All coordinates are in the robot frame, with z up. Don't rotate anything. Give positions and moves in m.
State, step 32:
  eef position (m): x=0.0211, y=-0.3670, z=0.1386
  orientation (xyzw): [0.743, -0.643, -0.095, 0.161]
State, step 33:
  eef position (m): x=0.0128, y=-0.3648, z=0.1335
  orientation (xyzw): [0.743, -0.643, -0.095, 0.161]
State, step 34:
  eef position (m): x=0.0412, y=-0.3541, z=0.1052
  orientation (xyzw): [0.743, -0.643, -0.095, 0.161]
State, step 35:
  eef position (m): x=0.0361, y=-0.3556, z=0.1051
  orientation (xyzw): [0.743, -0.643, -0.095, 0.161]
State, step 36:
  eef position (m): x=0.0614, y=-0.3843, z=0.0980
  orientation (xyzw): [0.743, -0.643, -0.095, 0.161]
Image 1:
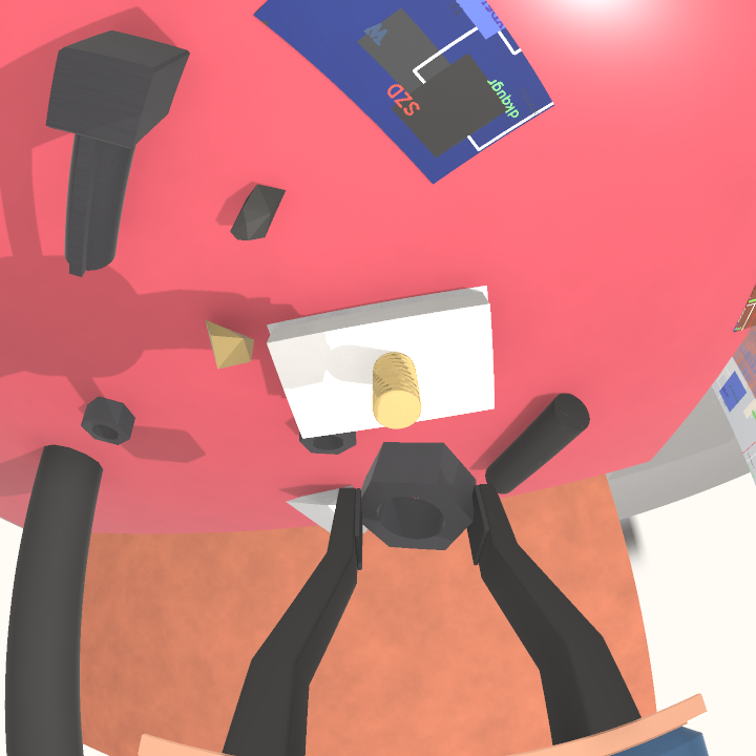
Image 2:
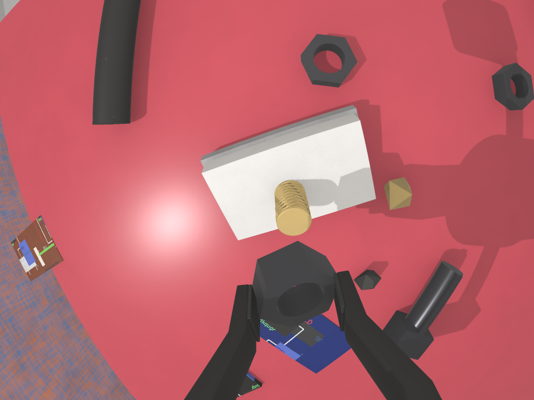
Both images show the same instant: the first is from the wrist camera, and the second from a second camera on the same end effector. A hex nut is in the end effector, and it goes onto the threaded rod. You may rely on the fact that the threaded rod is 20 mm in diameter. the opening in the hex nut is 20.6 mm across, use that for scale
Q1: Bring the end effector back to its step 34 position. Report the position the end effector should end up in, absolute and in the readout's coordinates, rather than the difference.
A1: x=0.0412, y=-0.3541, z=0.1052
